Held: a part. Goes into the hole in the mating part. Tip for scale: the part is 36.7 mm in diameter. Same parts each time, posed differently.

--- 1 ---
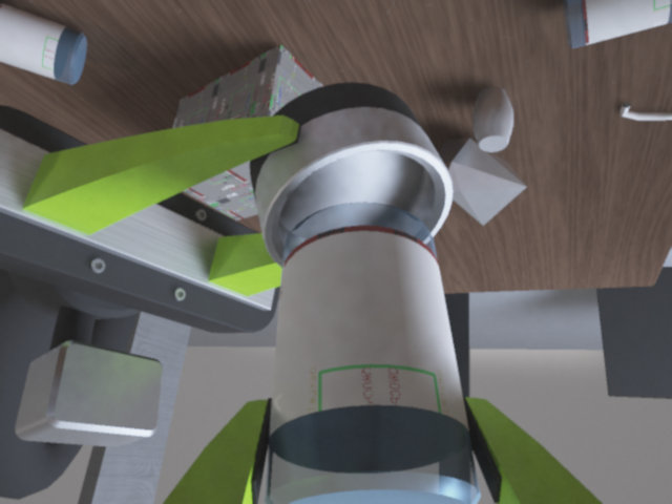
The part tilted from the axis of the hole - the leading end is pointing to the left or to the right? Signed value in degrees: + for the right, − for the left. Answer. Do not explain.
13
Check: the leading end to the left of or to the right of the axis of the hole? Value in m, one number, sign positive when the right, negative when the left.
-0.003
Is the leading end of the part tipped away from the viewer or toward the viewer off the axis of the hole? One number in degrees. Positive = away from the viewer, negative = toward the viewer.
4
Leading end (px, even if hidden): [358, 249]
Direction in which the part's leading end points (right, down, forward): [-0.01, -0.77, 0.64]
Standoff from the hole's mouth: 0.005 m

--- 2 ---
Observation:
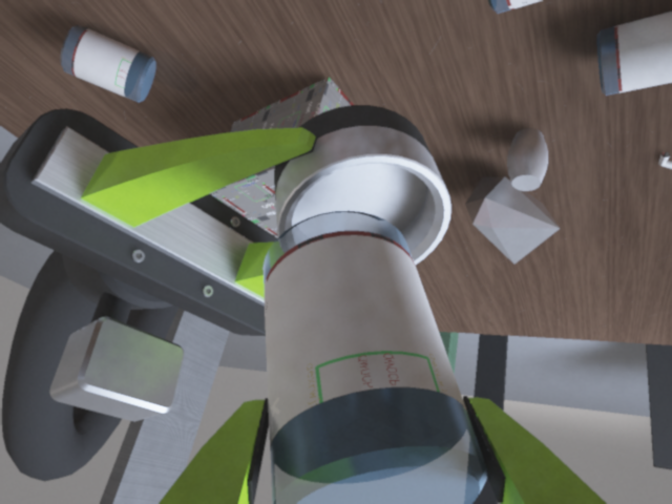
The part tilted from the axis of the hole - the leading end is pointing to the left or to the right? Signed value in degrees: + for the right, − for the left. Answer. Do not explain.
-1
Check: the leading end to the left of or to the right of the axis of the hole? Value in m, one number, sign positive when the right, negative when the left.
-0.009
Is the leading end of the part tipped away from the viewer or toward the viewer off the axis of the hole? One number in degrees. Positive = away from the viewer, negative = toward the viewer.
3
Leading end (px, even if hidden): [336, 262]
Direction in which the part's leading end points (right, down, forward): [-0.13, -0.68, 0.72]
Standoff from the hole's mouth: 0.013 m

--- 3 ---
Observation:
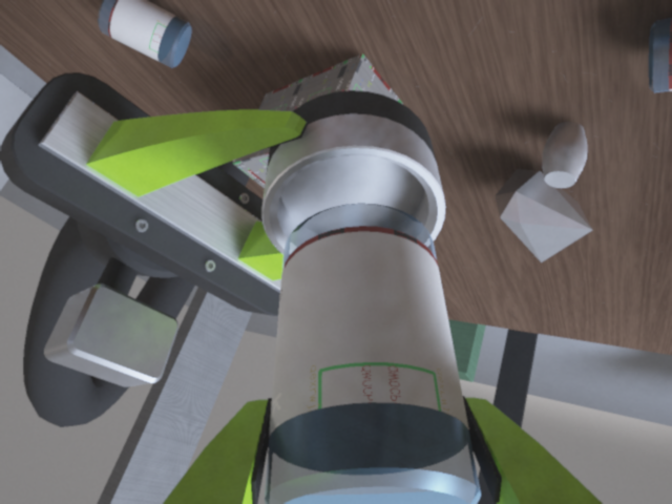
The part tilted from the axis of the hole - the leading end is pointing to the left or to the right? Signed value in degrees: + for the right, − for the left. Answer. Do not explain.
0
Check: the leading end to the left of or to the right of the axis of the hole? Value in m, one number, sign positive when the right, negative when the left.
0.001
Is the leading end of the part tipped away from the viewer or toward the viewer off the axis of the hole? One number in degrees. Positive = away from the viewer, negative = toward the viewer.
0
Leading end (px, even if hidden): [358, 251]
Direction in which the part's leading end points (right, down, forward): [-0.01, -0.76, 0.65]
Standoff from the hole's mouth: 0.012 m
